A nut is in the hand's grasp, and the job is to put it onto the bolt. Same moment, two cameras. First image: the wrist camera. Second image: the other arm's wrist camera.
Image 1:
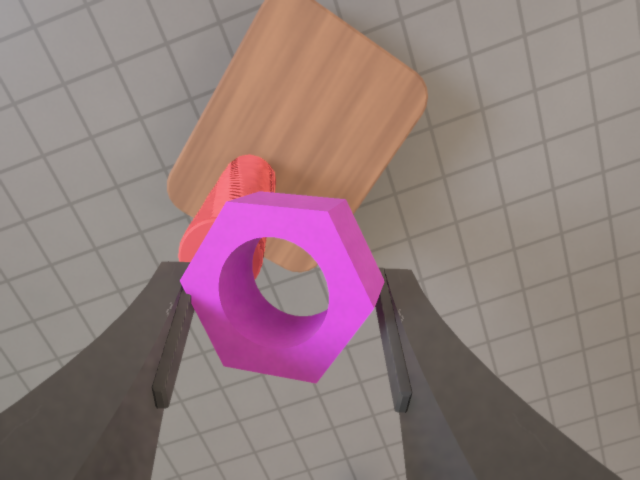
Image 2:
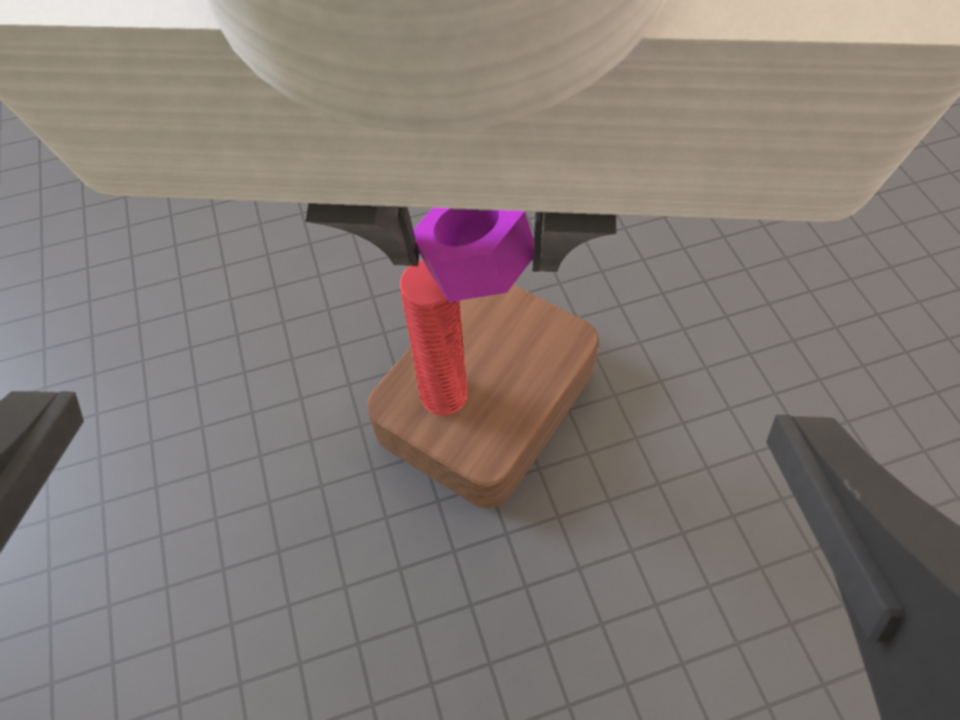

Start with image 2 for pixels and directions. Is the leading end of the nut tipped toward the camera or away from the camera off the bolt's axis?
Toward
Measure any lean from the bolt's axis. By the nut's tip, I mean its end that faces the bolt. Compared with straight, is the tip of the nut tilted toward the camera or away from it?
The tip is tilted 10° toward the camera.
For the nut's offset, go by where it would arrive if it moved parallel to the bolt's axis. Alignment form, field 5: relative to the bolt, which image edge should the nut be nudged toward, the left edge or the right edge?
Left edge
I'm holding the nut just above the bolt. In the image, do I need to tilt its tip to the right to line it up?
No
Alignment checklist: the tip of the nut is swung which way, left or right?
right
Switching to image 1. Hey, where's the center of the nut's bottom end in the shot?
(298, 269)
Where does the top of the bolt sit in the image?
(220, 258)
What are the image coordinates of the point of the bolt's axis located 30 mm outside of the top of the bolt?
(185, 352)
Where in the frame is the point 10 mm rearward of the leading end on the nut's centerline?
(280, 286)
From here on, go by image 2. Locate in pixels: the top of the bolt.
(428, 281)
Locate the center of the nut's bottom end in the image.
(482, 262)
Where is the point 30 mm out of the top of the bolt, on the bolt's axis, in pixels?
(418, 200)
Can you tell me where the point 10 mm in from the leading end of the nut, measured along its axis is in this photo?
(470, 233)
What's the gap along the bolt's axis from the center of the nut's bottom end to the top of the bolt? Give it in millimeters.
6.8 mm
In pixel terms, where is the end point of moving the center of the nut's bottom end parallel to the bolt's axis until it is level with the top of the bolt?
(483, 279)
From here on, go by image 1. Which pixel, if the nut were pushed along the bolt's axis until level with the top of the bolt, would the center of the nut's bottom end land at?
(298, 254)
